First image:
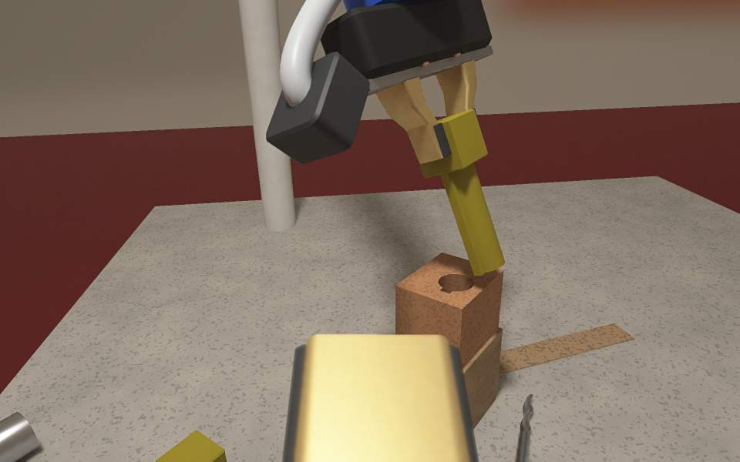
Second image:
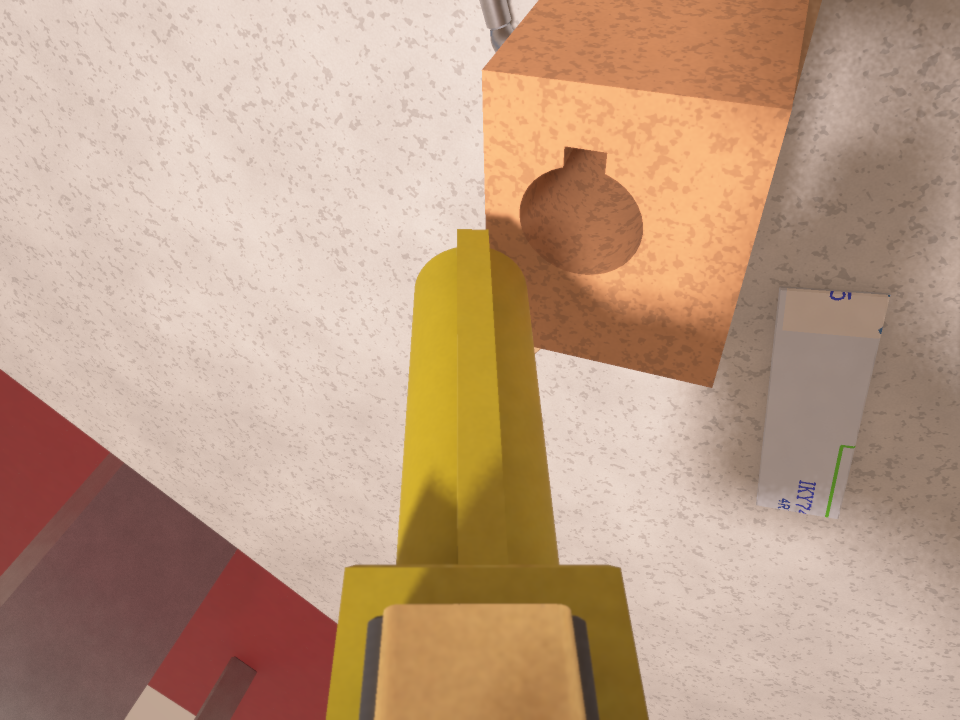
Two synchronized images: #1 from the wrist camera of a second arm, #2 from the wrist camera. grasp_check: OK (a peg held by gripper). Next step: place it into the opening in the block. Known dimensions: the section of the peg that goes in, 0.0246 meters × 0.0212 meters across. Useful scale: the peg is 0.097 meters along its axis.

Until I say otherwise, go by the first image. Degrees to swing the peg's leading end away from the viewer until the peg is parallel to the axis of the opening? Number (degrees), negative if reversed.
7

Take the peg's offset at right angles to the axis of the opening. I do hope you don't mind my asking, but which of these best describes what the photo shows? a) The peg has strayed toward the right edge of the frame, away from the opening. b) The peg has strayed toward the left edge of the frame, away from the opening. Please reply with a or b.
a

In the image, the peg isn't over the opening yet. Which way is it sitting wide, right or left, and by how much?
Right, 20.0 mm

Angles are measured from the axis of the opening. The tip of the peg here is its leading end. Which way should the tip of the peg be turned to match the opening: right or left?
Left

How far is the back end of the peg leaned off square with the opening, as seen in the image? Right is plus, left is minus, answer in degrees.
-21°

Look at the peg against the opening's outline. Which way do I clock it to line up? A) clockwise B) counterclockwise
B

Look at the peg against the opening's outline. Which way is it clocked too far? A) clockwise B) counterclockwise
A
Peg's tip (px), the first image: (488, 265)
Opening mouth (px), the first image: (456, 282)
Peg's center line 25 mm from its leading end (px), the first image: (476, 230)
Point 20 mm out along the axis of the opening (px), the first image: (457, 255)
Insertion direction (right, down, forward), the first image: [0.03, 0.92, 0.40]
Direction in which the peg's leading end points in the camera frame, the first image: [0.34, 0.92, 0.20]
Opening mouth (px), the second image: (579, 223)
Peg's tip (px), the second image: (470, 293)
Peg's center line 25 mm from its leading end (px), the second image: (472, 385)
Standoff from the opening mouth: 12.5 mm
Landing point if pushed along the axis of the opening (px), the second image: (492, 254)
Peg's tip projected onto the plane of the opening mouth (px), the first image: (487, 283)
